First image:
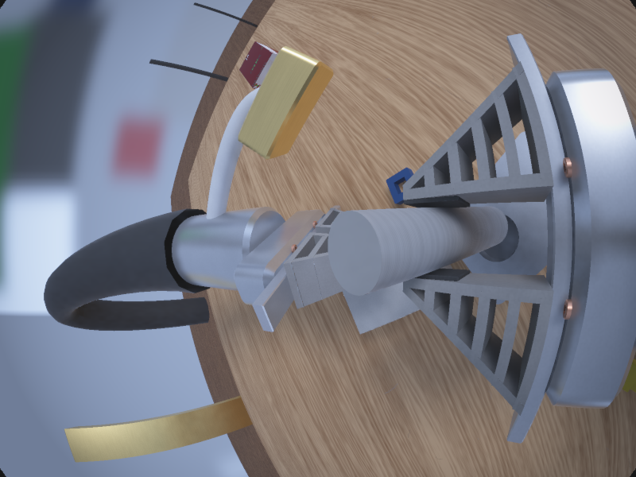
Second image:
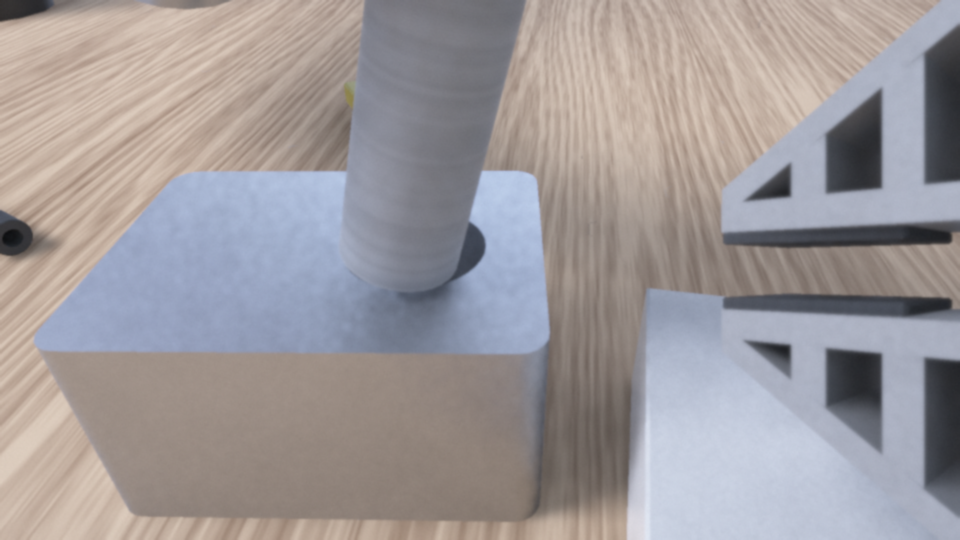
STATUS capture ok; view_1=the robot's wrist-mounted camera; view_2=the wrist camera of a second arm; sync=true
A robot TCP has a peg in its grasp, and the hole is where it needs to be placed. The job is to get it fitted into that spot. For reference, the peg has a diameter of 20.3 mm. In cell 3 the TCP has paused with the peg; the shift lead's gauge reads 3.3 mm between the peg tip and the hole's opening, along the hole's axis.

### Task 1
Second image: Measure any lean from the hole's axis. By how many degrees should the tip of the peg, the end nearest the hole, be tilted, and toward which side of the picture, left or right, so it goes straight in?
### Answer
13° to the right
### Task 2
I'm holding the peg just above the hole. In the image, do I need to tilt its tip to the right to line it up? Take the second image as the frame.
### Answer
Yes
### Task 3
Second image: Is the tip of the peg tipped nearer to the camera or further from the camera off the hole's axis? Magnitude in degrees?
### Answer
7° further
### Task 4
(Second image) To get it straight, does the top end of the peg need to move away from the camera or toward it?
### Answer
Away
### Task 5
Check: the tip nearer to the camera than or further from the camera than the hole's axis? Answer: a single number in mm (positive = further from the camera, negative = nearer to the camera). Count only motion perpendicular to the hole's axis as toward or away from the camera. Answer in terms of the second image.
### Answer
-6.0
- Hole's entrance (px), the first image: (496, 237)
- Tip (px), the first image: (490, 226)
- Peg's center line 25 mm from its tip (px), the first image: (472, 229)
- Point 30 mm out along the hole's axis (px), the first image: (490, 237)
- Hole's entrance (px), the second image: (414, 246)
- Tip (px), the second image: (399, 250)
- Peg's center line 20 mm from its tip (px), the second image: (418, 149)
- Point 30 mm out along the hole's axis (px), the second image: (399, 83)
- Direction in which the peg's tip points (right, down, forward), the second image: [-0.22, 0.74, 0.63]
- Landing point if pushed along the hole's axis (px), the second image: (401, 266)
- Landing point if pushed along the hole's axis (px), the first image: (491, 226)
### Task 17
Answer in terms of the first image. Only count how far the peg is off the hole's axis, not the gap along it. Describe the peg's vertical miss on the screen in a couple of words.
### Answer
Too far up
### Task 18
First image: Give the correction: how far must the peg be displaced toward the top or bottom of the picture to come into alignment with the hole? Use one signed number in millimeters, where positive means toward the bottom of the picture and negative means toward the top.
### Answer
+5.8 mm
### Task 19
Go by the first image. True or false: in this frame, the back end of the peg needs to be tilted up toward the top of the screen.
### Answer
True
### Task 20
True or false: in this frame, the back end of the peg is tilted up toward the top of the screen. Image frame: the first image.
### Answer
False
